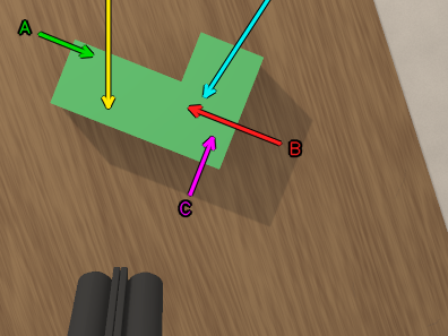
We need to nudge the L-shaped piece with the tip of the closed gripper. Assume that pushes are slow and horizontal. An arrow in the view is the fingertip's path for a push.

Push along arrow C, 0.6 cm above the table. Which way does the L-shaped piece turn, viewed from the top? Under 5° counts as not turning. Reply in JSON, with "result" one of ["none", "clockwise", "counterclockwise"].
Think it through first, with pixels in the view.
The push goes from [190, 194] to [212, 138].
In the view, it goes mostly up.
The center of mass is at [164, 97].
The push's line passes right of the center of mass.
Pushing up, right of the center of mass, turns it counterclockwise.
Answer: {"result": "counterclockwise"}
